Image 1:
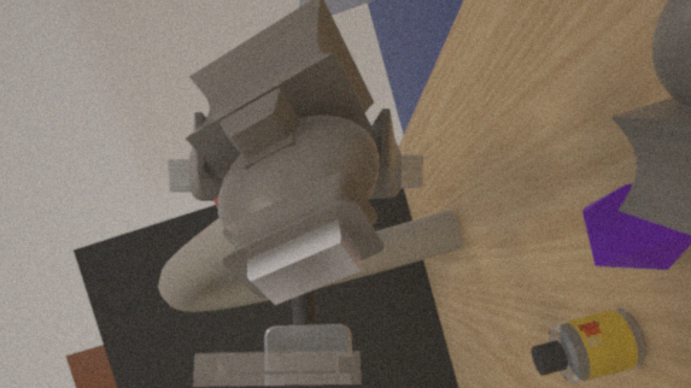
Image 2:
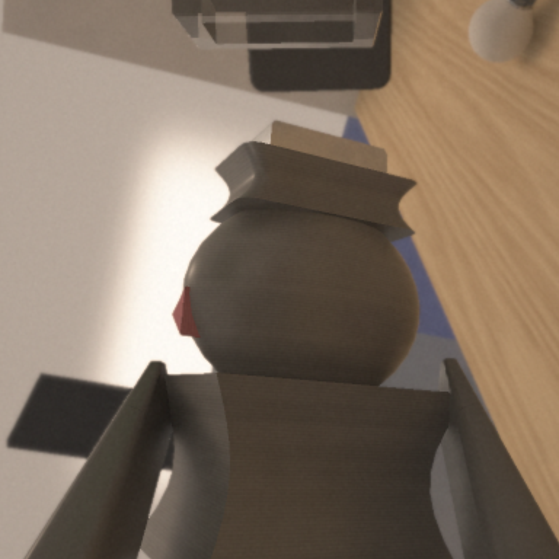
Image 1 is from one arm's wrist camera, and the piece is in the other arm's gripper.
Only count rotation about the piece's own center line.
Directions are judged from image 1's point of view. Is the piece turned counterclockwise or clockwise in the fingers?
counterclockwise
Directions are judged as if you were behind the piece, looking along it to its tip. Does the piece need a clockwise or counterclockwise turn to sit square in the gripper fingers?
counterclockwise
